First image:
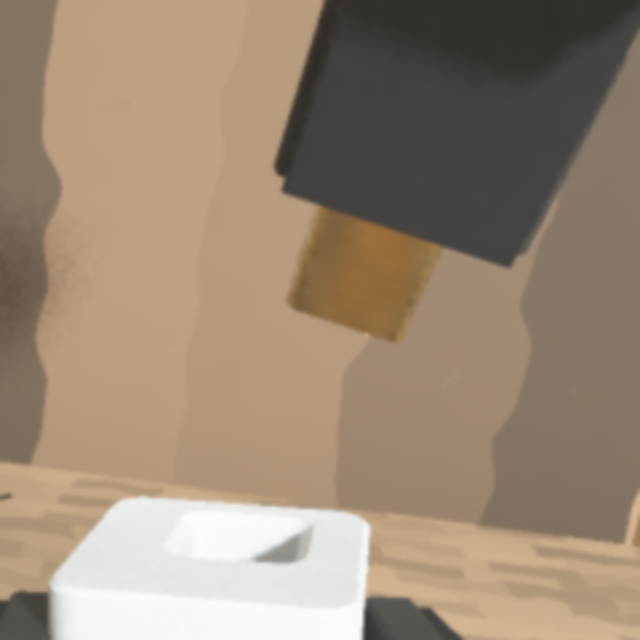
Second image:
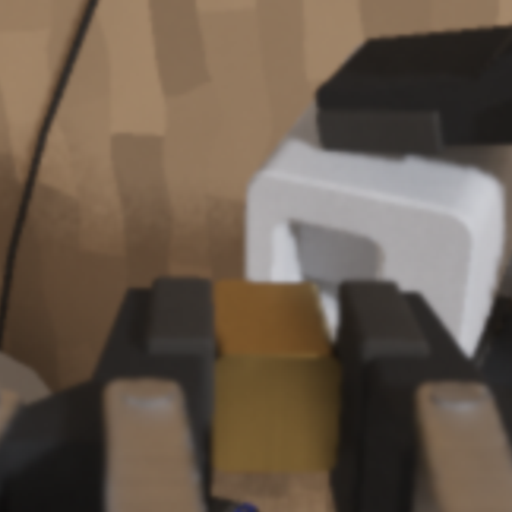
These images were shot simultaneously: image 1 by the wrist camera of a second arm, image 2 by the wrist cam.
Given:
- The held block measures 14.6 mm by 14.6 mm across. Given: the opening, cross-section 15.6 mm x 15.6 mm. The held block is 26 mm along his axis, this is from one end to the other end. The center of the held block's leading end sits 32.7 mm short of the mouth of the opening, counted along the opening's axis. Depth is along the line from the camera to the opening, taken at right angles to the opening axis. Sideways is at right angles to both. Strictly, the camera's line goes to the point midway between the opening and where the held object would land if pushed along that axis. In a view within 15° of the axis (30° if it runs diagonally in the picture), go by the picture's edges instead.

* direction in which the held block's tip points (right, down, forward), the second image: [-0.04, -0.27, 0.96]
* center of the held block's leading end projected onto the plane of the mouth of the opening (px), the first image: (333, 547)
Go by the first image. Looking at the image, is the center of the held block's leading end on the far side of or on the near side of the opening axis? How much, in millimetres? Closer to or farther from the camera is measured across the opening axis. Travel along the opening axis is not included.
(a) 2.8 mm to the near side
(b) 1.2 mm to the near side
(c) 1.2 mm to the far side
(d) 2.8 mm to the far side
a
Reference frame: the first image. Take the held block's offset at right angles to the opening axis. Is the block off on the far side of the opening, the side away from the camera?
No
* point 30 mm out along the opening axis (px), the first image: (249, 311)
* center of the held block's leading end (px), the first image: (348, 295)
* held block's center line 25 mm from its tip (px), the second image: (275, 409)
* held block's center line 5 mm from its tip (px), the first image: (362, 260)
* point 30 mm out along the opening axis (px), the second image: (258, 387)
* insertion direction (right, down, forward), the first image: [-0.02, 0.95, 0.31]
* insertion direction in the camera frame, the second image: [0.37, -0.50, 0.79]
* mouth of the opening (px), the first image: (241, 535)
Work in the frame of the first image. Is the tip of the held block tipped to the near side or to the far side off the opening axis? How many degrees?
far side, 25°
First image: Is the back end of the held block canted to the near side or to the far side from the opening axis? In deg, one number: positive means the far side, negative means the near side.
-25
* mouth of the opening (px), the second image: (326, 275)
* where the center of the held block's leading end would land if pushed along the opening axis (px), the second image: (340, 212)
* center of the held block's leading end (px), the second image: (264, 331)
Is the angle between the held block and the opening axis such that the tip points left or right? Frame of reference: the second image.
left
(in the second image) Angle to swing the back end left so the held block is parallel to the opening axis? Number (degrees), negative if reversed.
14
